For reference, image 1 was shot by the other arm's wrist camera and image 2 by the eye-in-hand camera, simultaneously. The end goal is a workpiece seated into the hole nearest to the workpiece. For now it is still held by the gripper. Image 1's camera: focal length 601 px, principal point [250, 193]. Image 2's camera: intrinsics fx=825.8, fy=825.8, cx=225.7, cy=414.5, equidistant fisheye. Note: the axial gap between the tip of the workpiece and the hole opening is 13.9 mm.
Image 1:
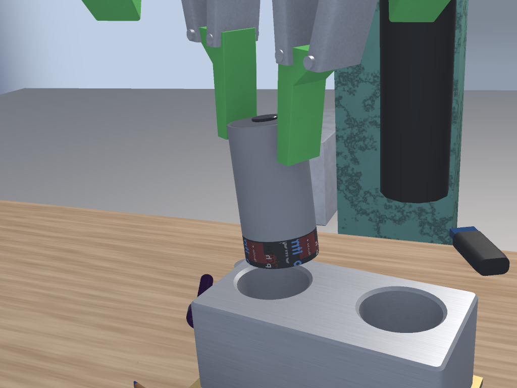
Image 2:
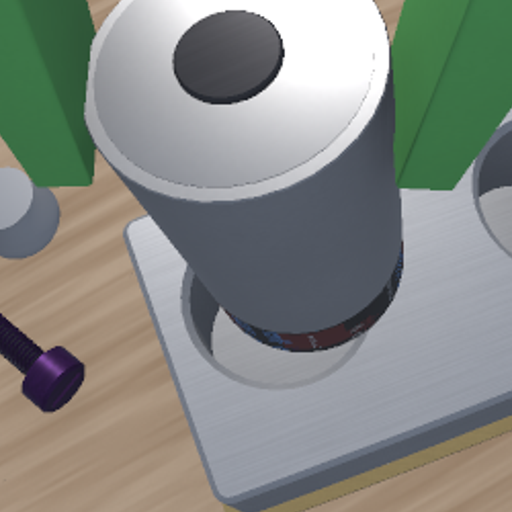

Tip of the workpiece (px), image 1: [282, 254]
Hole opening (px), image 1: [272, 279]
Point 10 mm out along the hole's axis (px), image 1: [271, 259]
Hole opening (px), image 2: [277, 293]
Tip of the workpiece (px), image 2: [306, 259]
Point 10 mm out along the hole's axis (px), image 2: [274, 276]
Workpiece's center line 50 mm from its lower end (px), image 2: [250, 111]
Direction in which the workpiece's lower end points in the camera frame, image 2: [0.22, 0.16, 0.96]
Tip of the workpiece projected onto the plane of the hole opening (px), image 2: [308, 284]
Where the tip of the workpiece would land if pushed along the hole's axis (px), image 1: [283, 282]

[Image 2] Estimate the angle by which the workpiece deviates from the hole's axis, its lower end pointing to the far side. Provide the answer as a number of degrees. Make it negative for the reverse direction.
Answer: -0.9

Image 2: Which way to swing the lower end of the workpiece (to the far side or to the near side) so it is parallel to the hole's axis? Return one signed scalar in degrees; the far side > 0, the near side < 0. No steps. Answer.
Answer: 0.9

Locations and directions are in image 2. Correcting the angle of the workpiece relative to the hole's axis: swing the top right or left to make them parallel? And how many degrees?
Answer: Right, 5.8 degrees

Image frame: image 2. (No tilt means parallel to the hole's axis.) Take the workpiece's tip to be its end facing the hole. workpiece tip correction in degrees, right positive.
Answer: -5.8

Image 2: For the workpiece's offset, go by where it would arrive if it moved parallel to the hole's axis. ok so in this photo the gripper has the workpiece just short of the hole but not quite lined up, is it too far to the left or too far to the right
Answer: too far to the right

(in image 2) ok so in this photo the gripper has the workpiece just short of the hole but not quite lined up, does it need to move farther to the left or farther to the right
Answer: farther to the left

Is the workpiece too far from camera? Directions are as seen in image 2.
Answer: Yes

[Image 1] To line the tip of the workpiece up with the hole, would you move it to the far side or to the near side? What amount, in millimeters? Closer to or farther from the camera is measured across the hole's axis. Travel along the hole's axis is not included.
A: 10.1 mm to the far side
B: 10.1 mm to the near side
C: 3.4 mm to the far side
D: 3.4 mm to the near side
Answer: C

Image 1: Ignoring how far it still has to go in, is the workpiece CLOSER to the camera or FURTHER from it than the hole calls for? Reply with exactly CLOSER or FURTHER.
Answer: CLOSER
